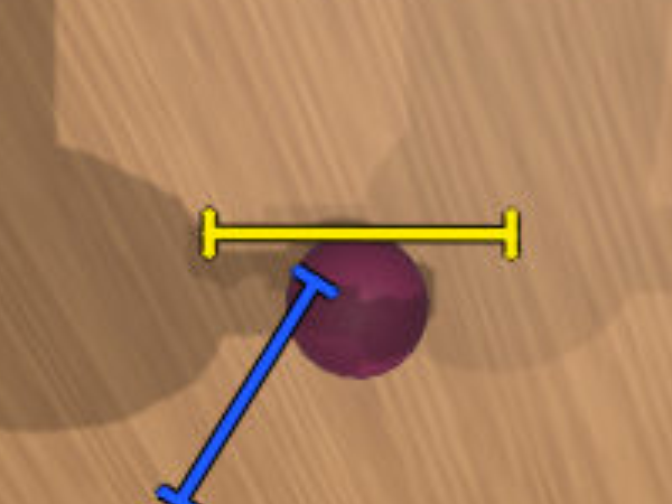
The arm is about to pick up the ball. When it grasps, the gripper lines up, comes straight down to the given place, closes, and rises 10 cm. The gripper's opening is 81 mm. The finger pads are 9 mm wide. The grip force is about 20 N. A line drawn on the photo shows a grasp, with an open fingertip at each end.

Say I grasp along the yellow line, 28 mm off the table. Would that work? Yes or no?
No
